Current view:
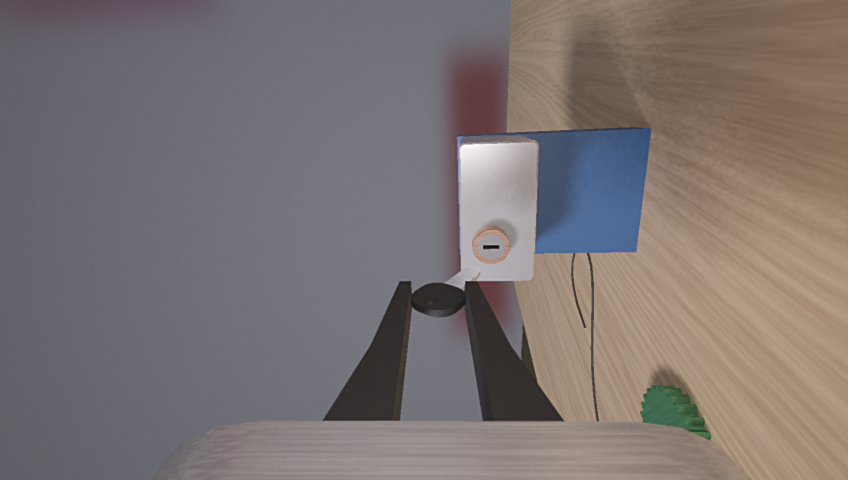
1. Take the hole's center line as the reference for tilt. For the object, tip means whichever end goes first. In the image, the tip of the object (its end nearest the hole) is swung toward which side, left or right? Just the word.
right

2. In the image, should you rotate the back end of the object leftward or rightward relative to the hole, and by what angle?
Rightward, 31°

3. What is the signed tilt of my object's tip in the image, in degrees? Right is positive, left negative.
31°

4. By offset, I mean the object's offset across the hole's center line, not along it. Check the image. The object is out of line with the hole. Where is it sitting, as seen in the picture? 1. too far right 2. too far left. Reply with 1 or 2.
2

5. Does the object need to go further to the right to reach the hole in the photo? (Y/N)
Y

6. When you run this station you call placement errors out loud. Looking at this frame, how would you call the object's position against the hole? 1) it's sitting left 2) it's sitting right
1
